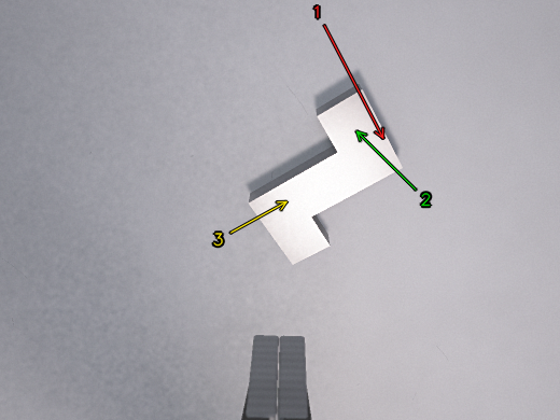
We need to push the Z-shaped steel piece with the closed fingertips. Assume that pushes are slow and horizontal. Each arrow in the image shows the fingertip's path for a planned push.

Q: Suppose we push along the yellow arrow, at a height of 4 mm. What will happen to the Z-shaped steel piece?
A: It slides along with almost no turn.
